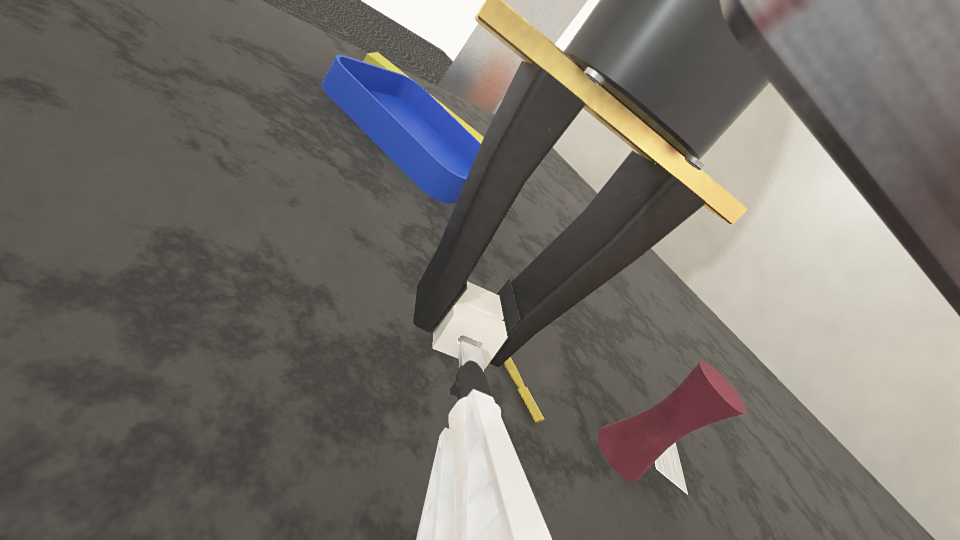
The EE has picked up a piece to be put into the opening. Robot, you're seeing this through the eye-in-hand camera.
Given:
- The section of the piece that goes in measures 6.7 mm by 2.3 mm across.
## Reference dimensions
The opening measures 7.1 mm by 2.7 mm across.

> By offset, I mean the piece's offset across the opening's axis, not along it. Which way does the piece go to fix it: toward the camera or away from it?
Away from the camera, 2.3 mm.

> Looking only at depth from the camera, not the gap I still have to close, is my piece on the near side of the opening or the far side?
It's on the near side.

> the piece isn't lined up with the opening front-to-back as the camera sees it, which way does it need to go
back, away from the camera
